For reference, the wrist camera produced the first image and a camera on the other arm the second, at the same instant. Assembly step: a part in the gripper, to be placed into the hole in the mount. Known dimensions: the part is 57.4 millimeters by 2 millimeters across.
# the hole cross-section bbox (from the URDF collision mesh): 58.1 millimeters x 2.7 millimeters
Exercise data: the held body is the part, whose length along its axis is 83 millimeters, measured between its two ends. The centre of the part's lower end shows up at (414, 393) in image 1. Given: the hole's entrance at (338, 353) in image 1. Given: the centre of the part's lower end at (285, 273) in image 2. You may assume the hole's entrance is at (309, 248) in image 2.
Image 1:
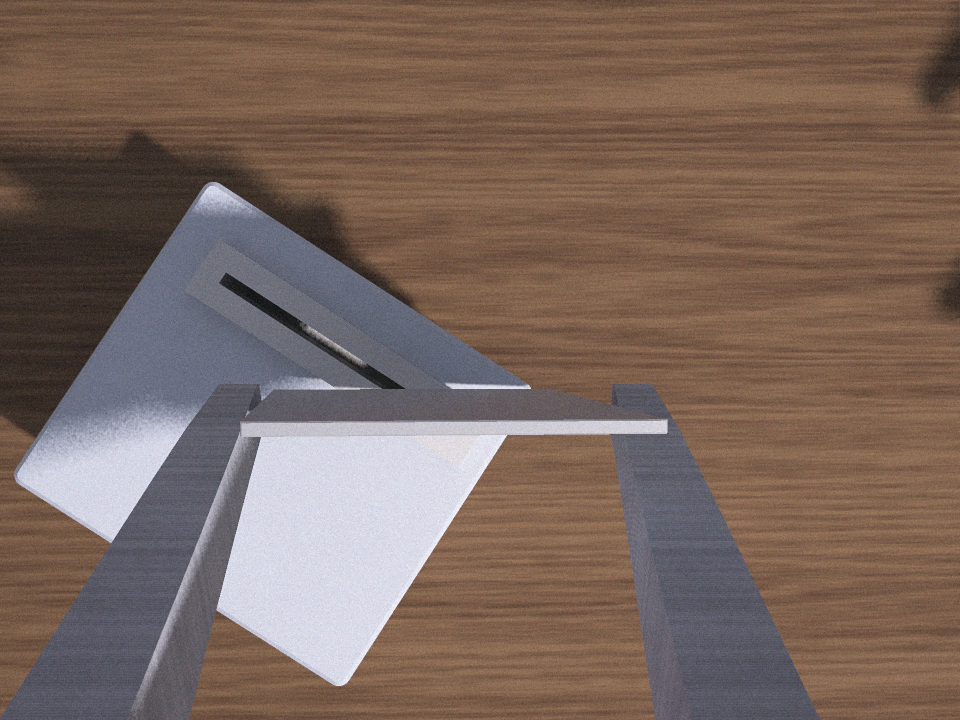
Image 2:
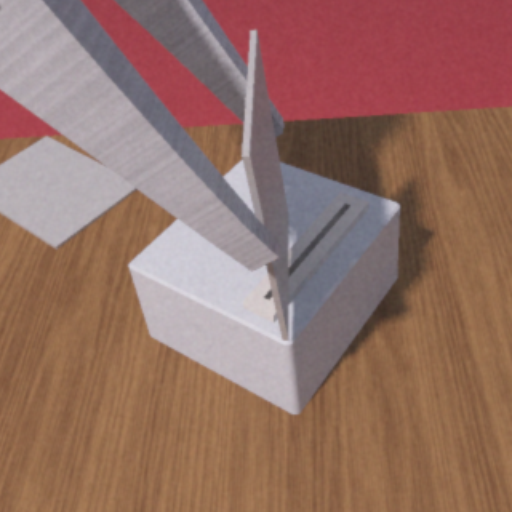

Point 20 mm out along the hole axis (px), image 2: (306, 209)
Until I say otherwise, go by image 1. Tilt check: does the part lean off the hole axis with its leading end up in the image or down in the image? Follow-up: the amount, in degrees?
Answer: Up, 3°
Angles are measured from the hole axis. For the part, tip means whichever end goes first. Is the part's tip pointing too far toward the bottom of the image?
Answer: No
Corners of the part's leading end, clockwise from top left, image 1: (276, 389), (547, 388), (547, 398), (276, 399)
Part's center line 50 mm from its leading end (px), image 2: (266, 172)
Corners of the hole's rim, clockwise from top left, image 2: (345, 203), (351, 205), (269, 300), (263, 297)
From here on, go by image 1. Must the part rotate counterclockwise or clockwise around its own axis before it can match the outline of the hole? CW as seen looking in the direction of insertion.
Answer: Clockwise
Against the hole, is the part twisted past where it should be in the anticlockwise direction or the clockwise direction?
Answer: anticlockwise
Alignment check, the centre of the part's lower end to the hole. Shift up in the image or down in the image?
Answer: Up
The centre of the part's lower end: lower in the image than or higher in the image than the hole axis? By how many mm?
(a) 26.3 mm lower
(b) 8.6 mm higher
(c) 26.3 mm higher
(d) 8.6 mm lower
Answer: d
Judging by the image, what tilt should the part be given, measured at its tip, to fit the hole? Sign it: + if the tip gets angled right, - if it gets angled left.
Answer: 5°
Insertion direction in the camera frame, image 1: [-0.05, 0.02, 1.00]
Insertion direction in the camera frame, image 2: [0.09, 0.76, 0.64]
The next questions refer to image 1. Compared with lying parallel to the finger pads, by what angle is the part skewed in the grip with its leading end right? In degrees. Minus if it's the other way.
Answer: -8
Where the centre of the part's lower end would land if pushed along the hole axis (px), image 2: (286, 280)
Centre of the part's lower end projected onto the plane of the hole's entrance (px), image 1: (414, 393)
